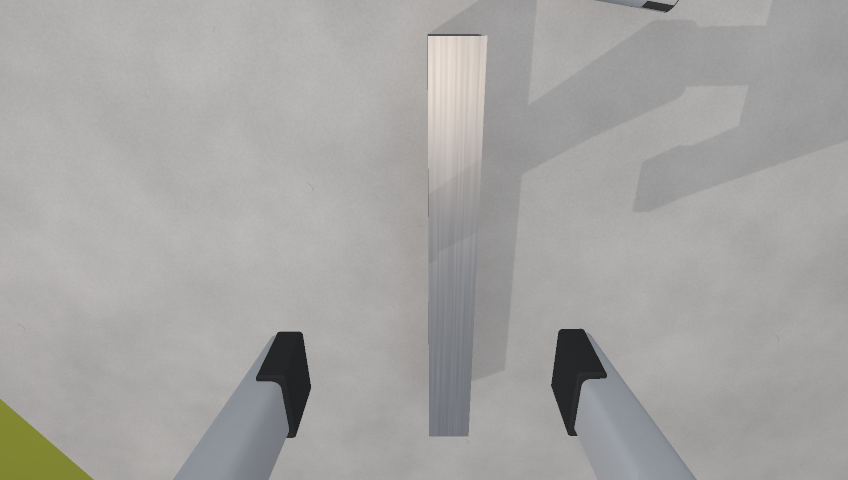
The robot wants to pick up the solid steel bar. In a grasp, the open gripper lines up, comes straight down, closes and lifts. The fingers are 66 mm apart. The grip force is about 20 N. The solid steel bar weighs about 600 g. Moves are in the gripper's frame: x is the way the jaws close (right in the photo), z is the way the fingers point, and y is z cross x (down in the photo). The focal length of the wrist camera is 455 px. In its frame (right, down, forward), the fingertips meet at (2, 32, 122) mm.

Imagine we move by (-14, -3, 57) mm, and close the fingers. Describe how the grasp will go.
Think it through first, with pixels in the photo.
Open fingertips: (306, 254) and (480, 252)
Their height above the table: 14 mm
Way in: clear.
The fingers overlap it by 17 mm from their tips.
Width at the pads: 16 mm
Once gripped, the pads press on it head-on.
Weight: about 600 g
Center of mass: (450, 257), 2 mm horizontally from the middle of where it's gripped
The pads can hold that.
Answer: It's held firmly, and lifts cleanly.

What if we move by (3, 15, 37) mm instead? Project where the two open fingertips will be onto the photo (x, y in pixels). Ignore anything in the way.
(346, 323) and (532, 321)

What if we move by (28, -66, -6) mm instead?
(399, 109) and (740, 104)

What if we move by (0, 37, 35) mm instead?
(342, 376) and (519, 374)

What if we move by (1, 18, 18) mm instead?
(332, 368) and (538, 367)

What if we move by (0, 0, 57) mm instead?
(343, 260) and (515, 258)

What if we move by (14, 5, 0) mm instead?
(361, 374) and (604, 372)

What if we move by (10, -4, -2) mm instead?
(340, 354) and (595, 352)
